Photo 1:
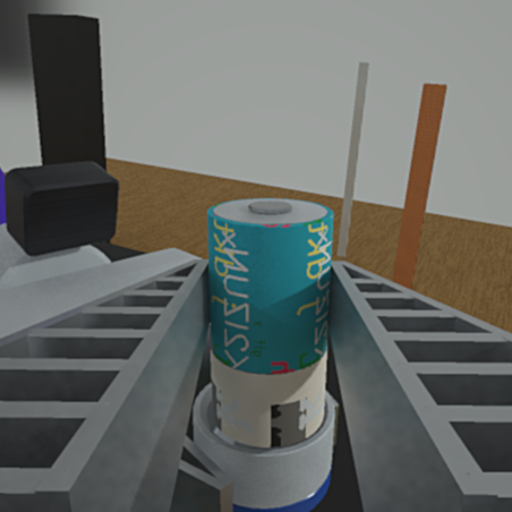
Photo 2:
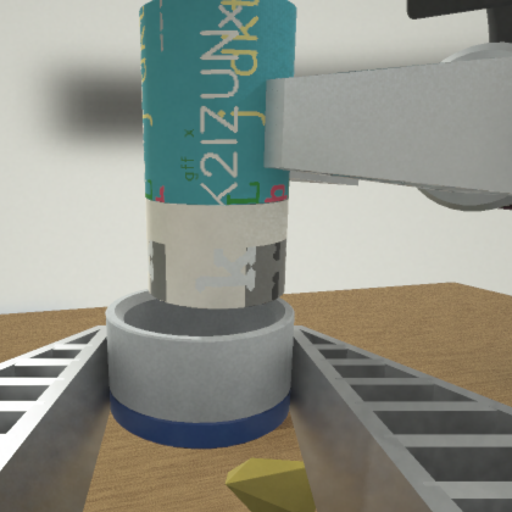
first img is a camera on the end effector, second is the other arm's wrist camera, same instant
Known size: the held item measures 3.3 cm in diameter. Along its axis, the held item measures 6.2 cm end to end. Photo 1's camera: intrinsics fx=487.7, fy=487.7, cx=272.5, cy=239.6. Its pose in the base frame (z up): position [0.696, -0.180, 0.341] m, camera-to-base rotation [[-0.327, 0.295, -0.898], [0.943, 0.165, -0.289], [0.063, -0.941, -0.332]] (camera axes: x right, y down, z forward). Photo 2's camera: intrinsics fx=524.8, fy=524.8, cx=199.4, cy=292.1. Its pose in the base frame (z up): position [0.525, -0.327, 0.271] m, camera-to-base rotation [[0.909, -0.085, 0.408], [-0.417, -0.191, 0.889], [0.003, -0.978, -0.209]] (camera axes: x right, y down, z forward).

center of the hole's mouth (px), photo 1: (264, 405)
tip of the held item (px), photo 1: (268, 410)
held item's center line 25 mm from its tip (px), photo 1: (268, 334)
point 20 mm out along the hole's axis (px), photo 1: (265, 348)
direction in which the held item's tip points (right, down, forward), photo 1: [-0.01, 0.96, 0.28]
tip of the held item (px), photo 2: (216, 288)
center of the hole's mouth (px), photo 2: (200, 307)
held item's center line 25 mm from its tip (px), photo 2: (216, 184)
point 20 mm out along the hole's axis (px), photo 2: (200, 222)
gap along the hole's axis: 2.9 mm
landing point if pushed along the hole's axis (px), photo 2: (216, 300)
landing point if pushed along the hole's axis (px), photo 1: (267, 418)

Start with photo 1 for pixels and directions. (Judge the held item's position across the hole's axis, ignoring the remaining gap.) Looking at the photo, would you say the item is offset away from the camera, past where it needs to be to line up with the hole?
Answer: No

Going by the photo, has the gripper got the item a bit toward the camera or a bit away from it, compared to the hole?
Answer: A bit toward the camera, 6.6 mm.
